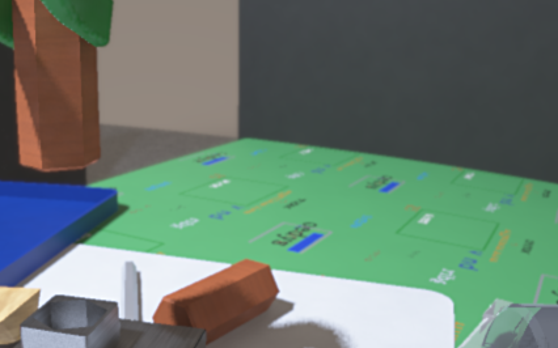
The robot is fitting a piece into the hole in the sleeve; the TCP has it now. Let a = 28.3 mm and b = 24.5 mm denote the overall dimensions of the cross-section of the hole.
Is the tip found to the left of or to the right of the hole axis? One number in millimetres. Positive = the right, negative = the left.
+0.1

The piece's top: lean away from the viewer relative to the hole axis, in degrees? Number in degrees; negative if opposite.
0

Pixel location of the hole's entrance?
(70, 313)

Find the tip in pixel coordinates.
(61, 163)

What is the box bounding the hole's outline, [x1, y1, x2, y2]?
[34, 299, 105, 329]

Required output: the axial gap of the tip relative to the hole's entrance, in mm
57.1 mm

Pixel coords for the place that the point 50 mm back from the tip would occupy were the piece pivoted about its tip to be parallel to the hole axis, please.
(54, 18)

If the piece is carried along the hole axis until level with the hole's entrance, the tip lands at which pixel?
(70, 313)

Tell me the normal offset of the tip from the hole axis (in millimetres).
0.1 mm
